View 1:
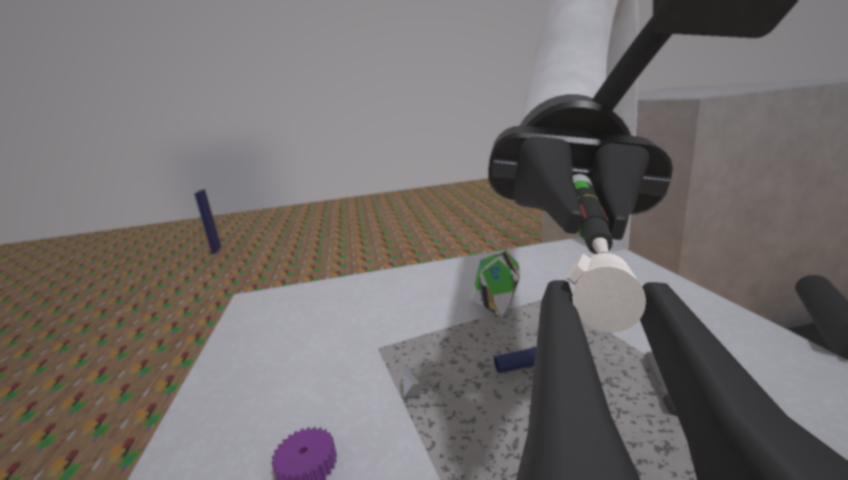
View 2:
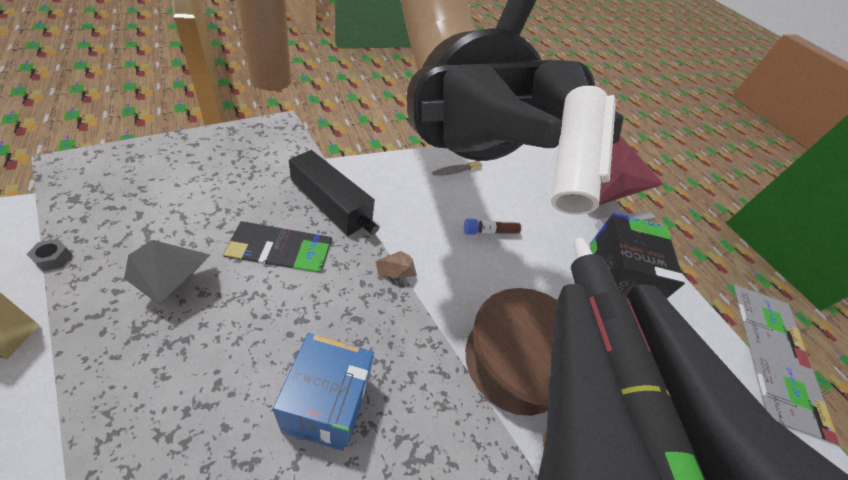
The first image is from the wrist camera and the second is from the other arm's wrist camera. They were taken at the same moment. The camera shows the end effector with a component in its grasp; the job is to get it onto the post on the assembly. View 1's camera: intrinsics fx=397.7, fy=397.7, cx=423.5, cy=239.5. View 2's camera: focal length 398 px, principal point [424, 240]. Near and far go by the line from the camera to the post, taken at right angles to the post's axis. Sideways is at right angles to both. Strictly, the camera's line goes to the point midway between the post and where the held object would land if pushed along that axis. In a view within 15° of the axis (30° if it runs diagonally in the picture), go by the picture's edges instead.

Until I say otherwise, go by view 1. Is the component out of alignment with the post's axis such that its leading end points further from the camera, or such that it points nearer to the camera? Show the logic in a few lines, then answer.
If it were straight, the component would be seen about 32° from end-on
It's seen about 7° from end-on
Its tail end leans 32 - 7 = 25° nearer to the camera, so its leading end points further from the camera
Answer: further
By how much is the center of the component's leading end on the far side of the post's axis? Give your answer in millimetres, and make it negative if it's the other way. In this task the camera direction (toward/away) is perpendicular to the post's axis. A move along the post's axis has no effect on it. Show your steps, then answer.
View 1: leading end at [605, 275], post at [603, 255]
View 2: leading end at [574, 203], post at [579, 241]
Let g be the gap along the axis, d the offset away from view 1's camera, and s the offset to the right in view 1
s ≈ -1.7 mm
In view 1 it looks 6.2 mm out along the axis: 0.49 g + 0.87 d + 0.01 s = 6.2
In view 2 it looks 11.7 mm out along the axis: 0.75 g - 0.35 d + 0.56 s = 11.7
Solving: g = 16.0 mm, d = -1.9 mm
Answer: -1.9
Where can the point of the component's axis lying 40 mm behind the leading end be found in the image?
[607, 297]
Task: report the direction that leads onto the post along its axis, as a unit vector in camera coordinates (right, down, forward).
[0.22, -0.43, 0.88]
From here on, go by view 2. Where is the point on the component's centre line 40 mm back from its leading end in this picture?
[585, 106]
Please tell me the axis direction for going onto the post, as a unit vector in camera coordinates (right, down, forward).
[-0.02, 0.71, -0.71]
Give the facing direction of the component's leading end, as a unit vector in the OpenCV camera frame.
[-0.24, 0.89, -0.39]
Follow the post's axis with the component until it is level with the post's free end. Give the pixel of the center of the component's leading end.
[588, 240]
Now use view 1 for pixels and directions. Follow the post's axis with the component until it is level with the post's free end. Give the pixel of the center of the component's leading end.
[597, 252]
